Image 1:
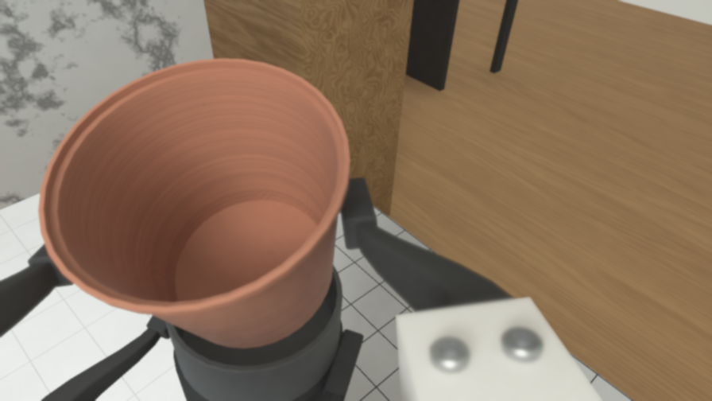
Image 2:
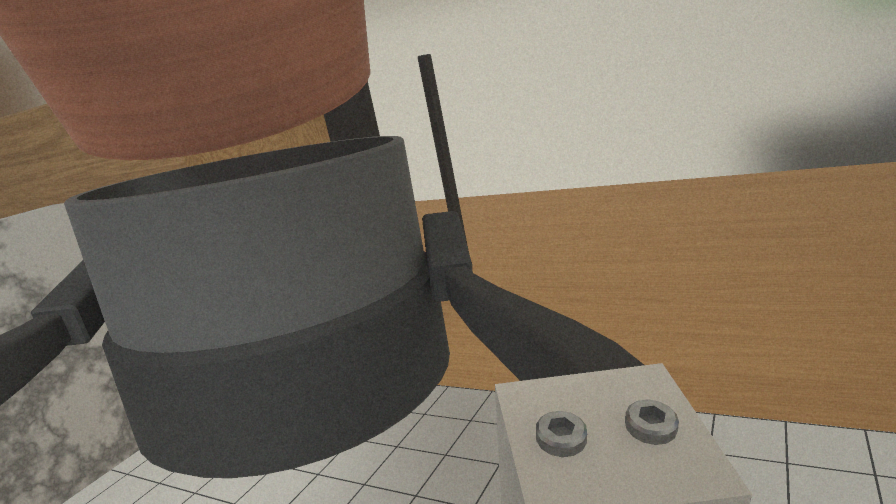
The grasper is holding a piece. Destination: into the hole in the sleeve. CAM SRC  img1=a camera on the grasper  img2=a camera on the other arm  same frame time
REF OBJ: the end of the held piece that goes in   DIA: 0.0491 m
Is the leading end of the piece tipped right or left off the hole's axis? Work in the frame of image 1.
Right
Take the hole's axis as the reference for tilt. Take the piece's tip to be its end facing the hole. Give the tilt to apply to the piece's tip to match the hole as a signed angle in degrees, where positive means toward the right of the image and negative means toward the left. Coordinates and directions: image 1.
-10°
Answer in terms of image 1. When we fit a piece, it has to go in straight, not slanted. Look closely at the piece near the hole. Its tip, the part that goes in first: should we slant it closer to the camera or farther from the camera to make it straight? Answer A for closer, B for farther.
A
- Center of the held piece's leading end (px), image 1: [253, 266]
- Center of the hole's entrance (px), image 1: [256, 291]
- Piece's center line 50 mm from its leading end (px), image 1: [203, 173]
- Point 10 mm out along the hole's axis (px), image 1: [254, 270]
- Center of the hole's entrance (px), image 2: [246, 163]
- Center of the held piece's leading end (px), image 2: [228, 94]
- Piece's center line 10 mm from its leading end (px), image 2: [207, 34]
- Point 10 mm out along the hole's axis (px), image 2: [231, 106]
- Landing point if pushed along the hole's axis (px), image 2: [246, 163]
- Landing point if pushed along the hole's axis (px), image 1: [256, 291]
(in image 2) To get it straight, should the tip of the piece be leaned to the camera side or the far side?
Lean it 19° to the camera side.
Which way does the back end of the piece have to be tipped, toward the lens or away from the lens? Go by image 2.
Away from the lens
